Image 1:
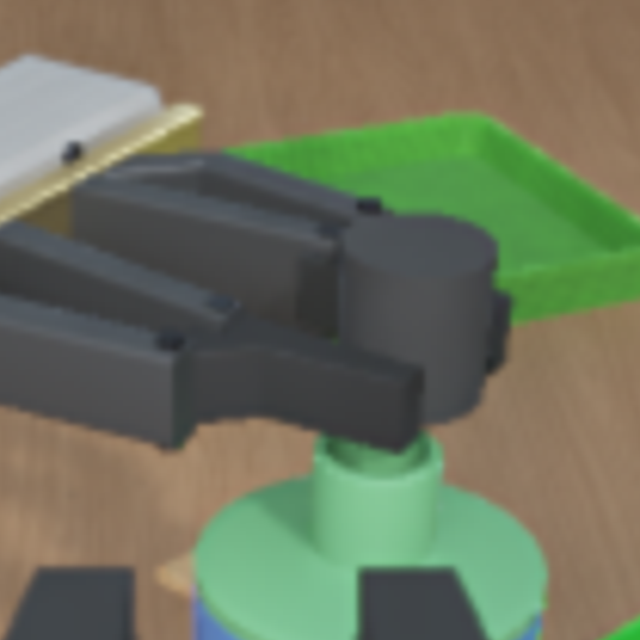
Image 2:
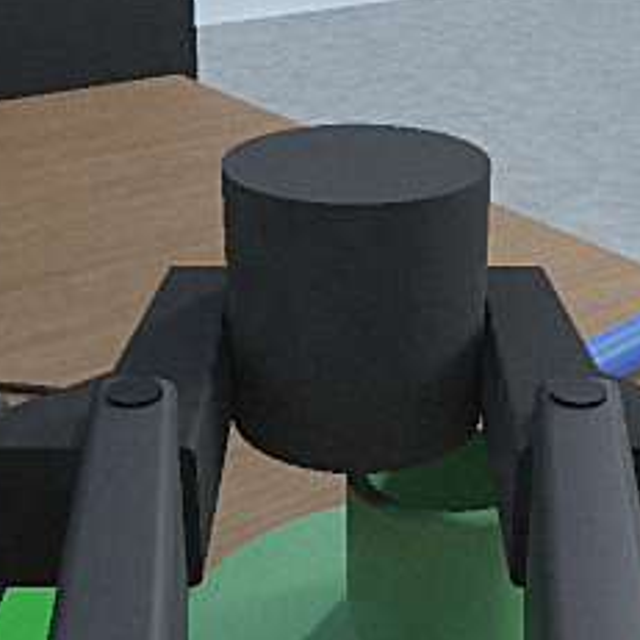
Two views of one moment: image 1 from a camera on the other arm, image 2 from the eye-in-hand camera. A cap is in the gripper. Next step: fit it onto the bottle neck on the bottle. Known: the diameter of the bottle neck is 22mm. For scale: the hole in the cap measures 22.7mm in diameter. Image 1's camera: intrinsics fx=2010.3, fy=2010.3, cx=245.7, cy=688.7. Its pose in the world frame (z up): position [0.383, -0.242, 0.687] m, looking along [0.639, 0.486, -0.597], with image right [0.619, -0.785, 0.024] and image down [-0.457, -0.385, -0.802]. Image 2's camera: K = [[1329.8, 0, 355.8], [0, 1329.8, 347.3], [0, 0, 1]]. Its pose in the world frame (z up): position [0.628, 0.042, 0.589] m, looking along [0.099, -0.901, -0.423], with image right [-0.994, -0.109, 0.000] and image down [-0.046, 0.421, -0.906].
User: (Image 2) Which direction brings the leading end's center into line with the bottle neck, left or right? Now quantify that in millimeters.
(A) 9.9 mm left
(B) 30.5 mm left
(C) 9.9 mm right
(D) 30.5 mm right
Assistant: C
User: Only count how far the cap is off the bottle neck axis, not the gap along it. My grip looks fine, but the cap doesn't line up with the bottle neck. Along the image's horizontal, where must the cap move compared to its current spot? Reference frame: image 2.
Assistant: To the right of it.
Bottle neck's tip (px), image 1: (378,448)
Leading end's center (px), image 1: (408,391)
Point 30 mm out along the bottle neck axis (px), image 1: (390,284)
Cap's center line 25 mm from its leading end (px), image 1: (419,254)
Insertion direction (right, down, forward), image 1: [-0.02, 0.80, 0.60]
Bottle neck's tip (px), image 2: (450,466)
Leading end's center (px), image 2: (356,412)
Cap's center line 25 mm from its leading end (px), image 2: (356,179)
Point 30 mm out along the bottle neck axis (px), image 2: (459,193)
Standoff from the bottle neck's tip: 6.4 mm
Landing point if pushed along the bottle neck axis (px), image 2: (356,466)
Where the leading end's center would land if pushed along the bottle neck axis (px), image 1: (405,424)
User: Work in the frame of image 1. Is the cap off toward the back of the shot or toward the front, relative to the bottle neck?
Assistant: Toward the back
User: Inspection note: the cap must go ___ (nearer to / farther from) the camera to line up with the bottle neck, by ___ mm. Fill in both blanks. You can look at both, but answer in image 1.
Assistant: Nearer to, 8.9 mm
